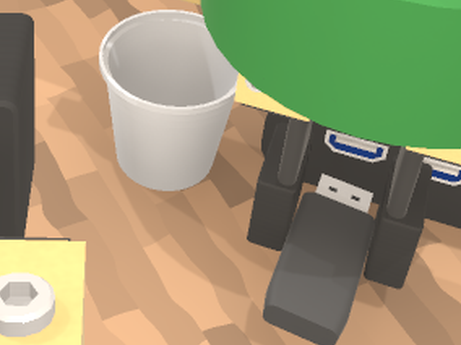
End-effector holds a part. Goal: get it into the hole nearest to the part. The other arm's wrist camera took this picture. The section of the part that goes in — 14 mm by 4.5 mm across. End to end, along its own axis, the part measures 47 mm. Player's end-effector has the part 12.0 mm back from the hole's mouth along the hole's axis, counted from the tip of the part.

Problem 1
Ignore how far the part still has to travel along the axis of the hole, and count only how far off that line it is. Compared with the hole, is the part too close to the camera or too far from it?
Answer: Too far

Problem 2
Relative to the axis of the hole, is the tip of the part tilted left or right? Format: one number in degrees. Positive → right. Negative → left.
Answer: 3

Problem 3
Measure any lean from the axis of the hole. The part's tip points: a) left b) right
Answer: b

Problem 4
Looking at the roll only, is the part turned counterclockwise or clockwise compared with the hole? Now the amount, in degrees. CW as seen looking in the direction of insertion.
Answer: Clockwise, 4°
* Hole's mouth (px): (355, 147)
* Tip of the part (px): (345, 188)
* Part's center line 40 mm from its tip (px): (307, 302)
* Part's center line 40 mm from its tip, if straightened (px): (315, 307)
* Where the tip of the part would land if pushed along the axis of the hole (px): (353, 157)
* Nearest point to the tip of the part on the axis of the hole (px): (347, 178)
